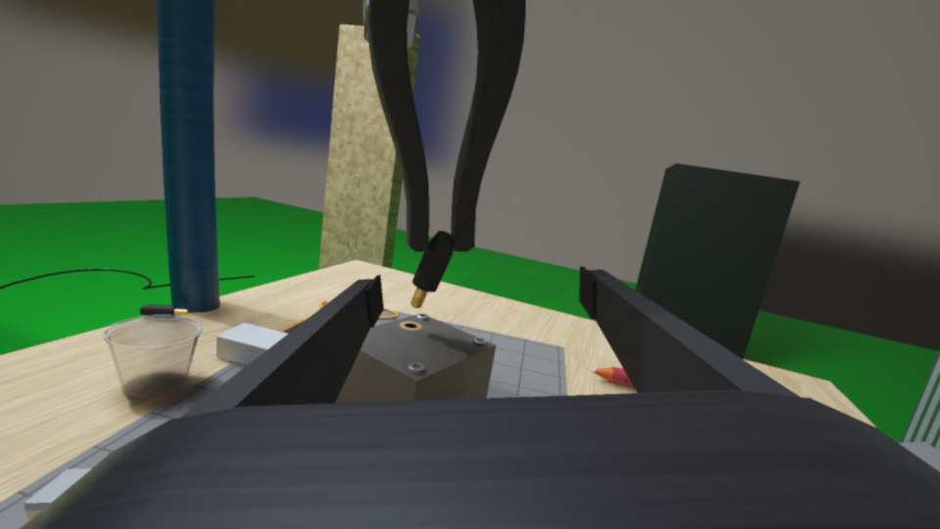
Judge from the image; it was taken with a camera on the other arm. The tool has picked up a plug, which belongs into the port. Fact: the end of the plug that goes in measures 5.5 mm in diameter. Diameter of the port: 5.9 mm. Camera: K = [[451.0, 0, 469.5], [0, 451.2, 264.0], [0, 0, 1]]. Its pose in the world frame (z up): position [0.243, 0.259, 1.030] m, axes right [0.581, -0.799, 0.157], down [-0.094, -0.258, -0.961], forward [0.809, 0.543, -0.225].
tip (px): x=415, y=306
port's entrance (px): x=410, y=325
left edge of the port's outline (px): x=404, y=324
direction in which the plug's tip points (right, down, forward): [-0.40, 0.86, 0.32]
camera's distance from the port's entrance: 21.1 cm
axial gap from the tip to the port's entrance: 11.0 mm
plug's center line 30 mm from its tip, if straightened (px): x=424, y=240
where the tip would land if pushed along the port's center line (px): x=412, y=329
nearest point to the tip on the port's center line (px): x=413, y=303
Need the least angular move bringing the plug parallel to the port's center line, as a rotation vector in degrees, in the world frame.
[-16, -3, 0]
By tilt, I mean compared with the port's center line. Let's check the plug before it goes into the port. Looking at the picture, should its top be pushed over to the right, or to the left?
Left
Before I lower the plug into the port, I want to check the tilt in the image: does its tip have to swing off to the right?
Yes
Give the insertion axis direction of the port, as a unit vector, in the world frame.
[0.00, 0.00, -1.00]
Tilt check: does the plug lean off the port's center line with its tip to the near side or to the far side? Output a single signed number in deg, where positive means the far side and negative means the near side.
8
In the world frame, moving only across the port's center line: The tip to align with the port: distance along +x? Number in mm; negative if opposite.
2.5
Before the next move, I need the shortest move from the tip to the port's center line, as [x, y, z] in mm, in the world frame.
[2.5, 3.2, 0.0]
